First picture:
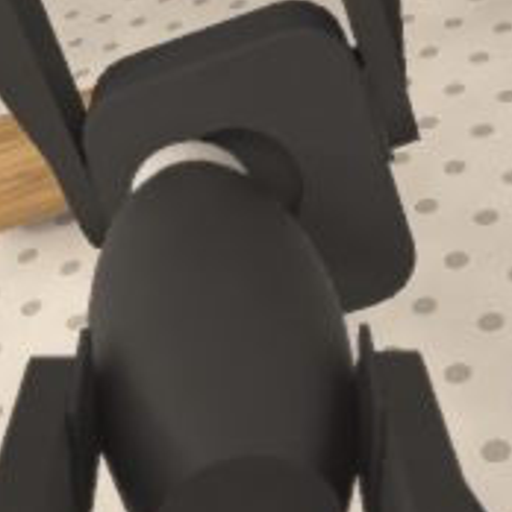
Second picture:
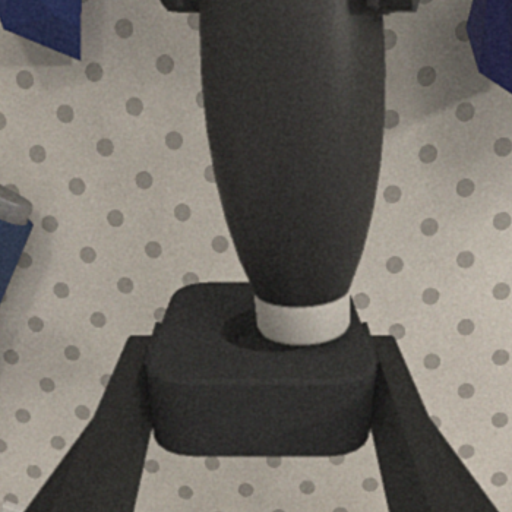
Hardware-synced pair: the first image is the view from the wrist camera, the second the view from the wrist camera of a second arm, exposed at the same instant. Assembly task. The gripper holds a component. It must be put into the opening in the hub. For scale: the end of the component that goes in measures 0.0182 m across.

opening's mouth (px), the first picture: (236, 193)
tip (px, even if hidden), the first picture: (191, 196)
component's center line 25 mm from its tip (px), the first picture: (204, 273)
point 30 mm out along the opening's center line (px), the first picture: (243, 290)
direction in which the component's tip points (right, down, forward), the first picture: [-0.12, -0.48, 0.87]
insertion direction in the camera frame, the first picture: [-0.05, -0.50, 0.86]
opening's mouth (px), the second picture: (271, 327)
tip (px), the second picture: (303, 324)
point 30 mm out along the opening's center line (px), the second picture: (273, 178)
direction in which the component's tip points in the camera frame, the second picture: [0.07, 0.91, 0.41]
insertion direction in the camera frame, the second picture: [0.00, 0.91, 0.42]
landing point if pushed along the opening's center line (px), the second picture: (303, 333)
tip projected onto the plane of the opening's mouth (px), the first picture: (191, 191)
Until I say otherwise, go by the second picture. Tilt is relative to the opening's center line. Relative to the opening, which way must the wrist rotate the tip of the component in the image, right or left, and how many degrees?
Left, 4 degrees
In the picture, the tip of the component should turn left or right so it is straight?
left
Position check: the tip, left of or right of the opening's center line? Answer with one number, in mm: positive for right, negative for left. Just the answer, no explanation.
6
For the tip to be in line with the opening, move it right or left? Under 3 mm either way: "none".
left
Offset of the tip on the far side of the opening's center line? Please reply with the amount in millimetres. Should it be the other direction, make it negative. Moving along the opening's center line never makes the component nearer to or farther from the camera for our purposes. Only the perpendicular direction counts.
-2
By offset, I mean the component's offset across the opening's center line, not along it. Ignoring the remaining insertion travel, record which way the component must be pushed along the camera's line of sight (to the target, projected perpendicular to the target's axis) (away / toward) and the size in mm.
Away, 2 mm
